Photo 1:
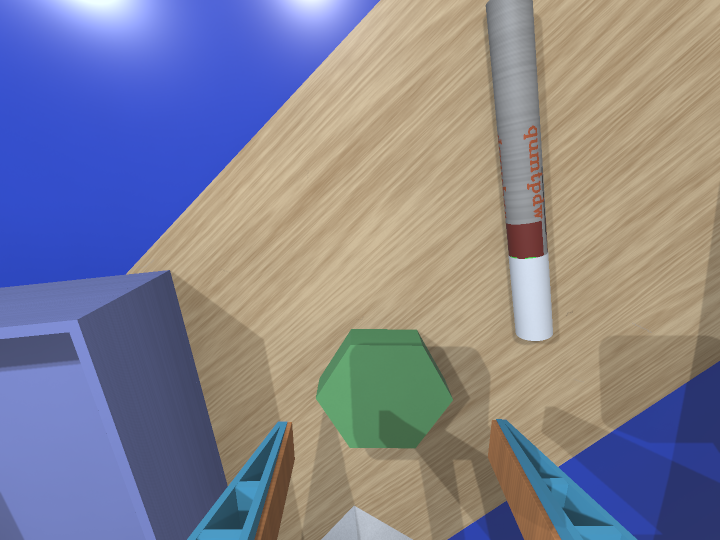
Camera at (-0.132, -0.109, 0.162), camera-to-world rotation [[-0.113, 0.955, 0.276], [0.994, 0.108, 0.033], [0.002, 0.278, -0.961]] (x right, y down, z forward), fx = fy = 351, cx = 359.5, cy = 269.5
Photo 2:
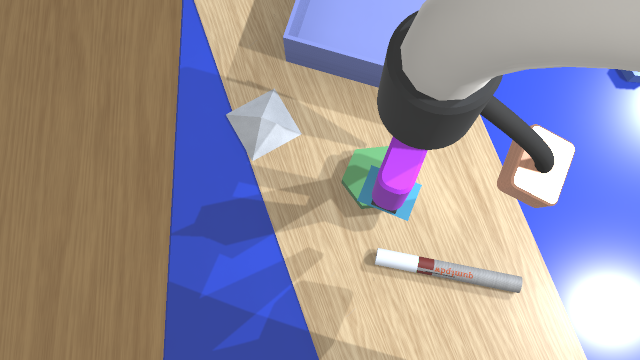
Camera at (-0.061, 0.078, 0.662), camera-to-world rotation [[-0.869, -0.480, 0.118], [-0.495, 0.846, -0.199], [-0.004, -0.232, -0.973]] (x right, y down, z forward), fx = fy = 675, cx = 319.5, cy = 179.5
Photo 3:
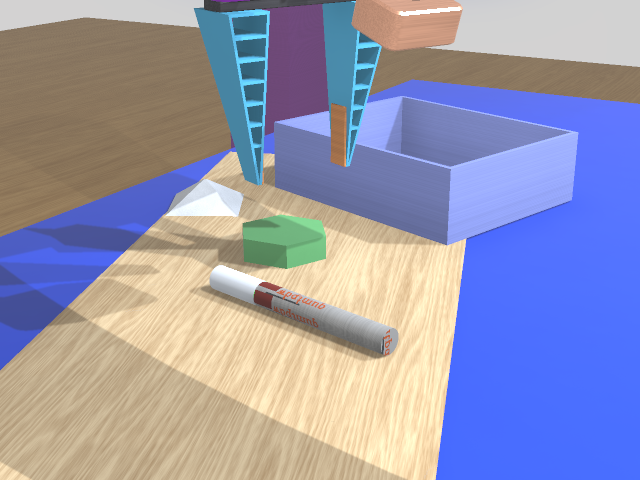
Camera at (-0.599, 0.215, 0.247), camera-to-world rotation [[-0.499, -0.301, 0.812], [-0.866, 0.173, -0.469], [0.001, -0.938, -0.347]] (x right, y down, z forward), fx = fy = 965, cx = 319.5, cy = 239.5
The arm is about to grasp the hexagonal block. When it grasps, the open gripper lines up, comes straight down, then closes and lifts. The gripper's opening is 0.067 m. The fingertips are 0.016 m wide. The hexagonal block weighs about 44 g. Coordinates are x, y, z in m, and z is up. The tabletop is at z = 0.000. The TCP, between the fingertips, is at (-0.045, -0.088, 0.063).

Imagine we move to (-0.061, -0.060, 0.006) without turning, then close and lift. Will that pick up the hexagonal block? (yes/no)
no

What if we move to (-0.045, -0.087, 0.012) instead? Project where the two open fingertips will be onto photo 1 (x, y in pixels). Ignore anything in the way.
(313, 362) and (452, 361)

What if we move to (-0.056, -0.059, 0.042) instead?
(378, 385) and (549, 384)
